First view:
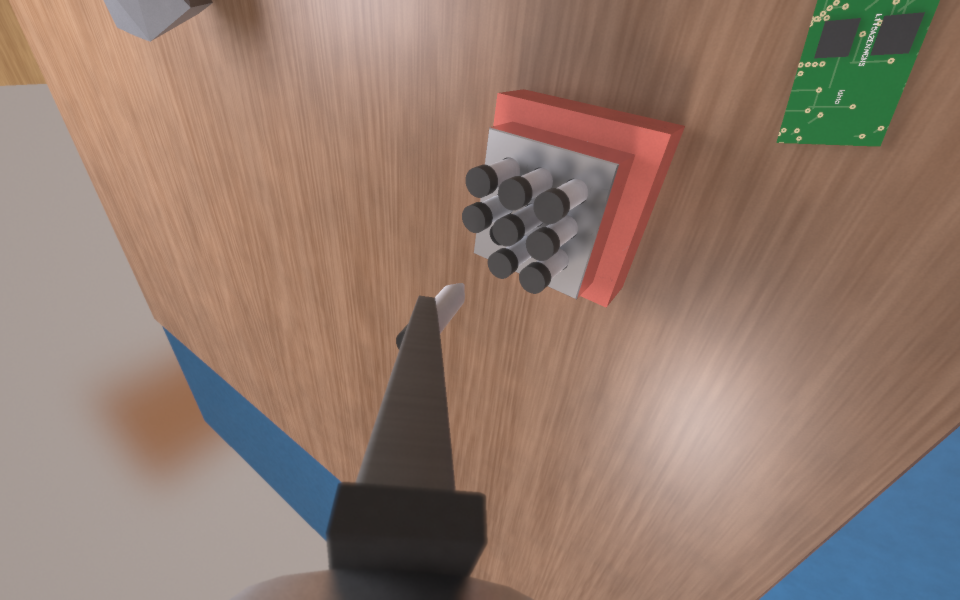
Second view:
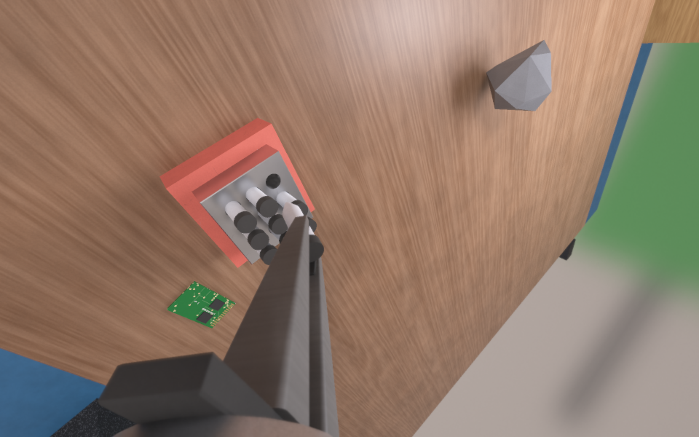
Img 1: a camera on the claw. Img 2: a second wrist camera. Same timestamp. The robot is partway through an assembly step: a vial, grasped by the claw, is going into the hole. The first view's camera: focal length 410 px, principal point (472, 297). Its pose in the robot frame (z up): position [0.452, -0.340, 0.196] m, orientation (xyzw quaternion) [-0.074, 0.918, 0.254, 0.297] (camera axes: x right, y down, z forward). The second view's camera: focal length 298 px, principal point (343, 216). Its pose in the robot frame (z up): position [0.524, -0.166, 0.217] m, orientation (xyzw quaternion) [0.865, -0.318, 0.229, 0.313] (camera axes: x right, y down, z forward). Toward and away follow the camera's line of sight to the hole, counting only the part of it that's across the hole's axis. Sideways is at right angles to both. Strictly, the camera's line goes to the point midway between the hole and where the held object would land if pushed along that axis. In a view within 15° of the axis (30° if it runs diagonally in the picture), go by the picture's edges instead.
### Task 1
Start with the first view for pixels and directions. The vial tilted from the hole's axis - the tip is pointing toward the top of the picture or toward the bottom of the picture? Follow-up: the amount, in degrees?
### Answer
up, 10°
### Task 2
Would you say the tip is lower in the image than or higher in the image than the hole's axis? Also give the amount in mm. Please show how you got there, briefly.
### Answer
Tip at (461, 285), hole at (498, 234)
Gap along the axis ≈ 38.9 mm
Pushed straight in, it lands at (511, 252)
Its miss has a component of 21.2 px toward the bottom of the picture
Scale that way ≈ 2.14 px/mm
Offset = 21.2 / 2.14 = 9.9 mm
So: lower, 9.9 mm
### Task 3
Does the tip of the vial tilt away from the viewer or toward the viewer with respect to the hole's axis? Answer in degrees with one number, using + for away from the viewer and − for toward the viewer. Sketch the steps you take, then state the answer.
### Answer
Tip at (461, 285)
20 mm back along its center line: (440, 311)
If it were straight, that would be at (429, 307)
The difference has a component of 6.2 px toward the viewer
At about 1.73 px/mm, that's 6.2 / 1.73 = 3.6 mm
Its tail end leans asin(3.6 / 20) = 10° that way, so its tip points away from the viewer
So: 10
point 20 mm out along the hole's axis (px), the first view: (474, 249)
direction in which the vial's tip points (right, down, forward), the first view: [0.37, -0.49, 0.79]
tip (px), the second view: (287, 203)
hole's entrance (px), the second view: (273, 181)
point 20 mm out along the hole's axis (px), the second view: (287, 191)
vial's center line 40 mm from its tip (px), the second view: (310, 249)
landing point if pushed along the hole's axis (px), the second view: (258, 181)
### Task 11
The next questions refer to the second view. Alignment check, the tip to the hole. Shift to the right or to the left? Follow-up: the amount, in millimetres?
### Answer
right, 9.7 mm
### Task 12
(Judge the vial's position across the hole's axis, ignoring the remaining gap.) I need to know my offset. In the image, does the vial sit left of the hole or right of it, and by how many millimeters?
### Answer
Left of it, 9.7 mm
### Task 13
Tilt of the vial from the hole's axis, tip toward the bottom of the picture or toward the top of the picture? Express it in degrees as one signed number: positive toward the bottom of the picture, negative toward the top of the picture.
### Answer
-6
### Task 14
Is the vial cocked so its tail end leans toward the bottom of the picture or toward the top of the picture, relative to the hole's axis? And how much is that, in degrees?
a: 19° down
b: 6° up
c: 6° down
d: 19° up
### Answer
c
